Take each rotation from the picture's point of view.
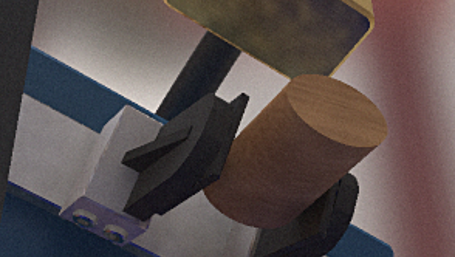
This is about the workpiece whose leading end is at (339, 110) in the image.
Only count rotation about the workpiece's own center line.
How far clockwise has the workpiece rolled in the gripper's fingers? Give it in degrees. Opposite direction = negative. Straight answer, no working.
-19
